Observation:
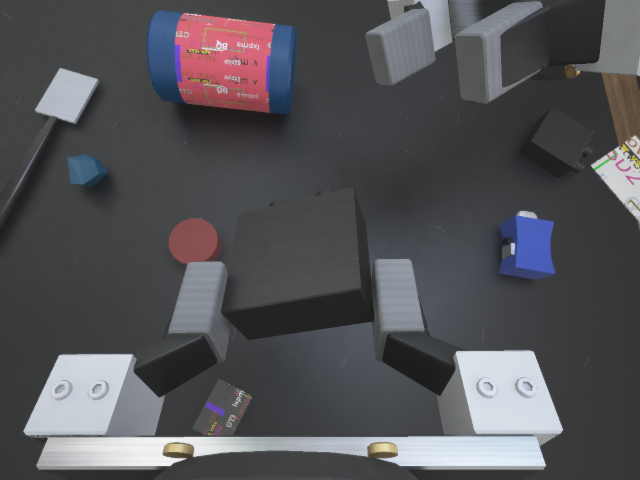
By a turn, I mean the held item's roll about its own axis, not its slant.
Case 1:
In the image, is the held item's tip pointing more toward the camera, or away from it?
away

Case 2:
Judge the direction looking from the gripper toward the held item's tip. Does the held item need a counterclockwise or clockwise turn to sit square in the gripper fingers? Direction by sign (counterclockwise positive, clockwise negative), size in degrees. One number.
-16
